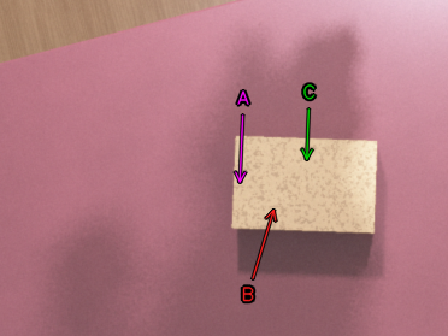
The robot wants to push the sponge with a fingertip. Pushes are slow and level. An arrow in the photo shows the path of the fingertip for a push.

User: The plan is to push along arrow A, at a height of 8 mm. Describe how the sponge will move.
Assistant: It slides, and turns counterclockwise by about 30° (seen from above).
